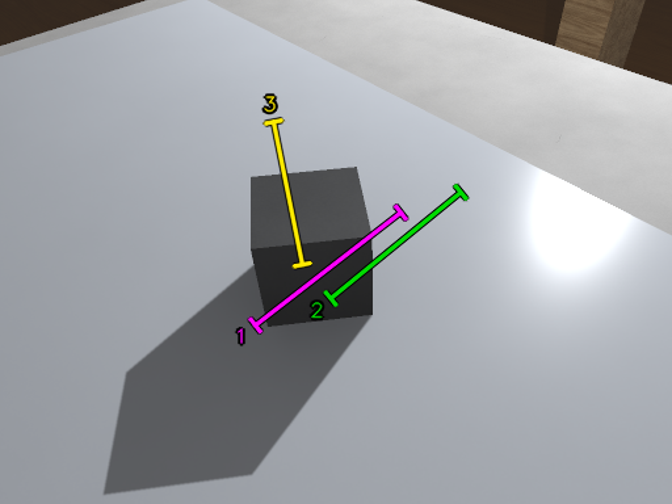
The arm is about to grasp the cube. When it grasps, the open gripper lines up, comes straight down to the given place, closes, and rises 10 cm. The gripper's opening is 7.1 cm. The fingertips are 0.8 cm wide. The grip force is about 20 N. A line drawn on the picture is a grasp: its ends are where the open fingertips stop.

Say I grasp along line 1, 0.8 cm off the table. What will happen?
It's held firmly, and lifts cleanly.
